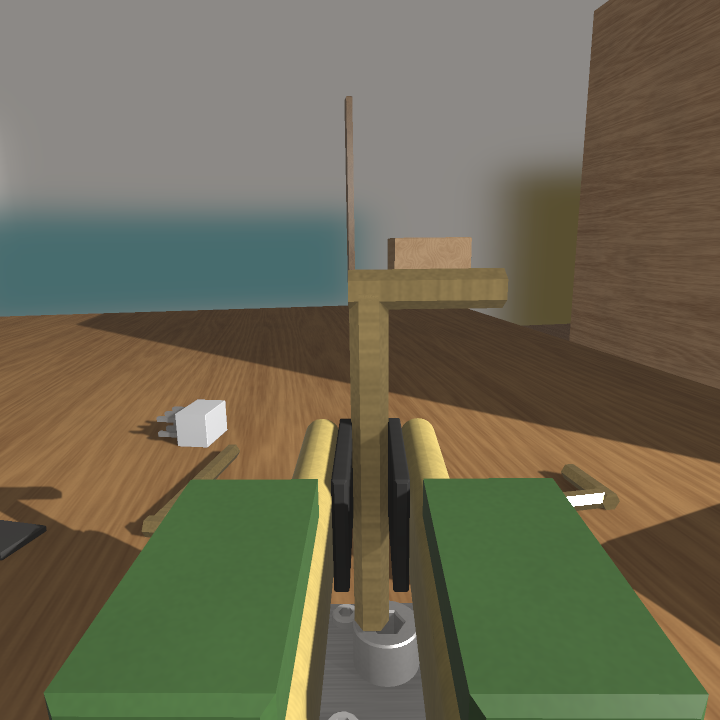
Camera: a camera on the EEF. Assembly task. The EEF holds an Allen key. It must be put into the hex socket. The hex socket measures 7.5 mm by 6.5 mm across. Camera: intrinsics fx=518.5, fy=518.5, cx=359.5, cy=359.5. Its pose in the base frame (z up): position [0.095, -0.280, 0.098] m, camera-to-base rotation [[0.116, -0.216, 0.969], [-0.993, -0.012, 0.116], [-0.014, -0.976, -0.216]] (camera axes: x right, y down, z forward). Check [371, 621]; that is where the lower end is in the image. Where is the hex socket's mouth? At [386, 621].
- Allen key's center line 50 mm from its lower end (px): [369, 392]
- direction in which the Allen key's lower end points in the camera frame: [0.01, 0.98, 0.22]
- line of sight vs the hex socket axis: 51°
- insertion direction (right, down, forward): [0.01, 0.98, 0.22]
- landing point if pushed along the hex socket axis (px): [371, 631]

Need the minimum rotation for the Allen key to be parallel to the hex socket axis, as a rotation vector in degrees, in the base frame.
[0, 0, 0]

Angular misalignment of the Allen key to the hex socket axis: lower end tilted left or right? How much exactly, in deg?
0°

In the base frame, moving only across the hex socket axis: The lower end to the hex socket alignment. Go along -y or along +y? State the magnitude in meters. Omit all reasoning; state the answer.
-y, 0.0028 m

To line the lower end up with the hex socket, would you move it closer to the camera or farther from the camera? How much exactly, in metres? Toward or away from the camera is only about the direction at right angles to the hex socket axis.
farther, 0.0029 m

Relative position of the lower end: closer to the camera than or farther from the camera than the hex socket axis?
closer

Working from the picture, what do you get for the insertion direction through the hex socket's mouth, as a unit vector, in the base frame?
[0.00, 0.00, -1.00]

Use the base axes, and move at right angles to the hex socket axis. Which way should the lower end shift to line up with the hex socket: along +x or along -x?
+x
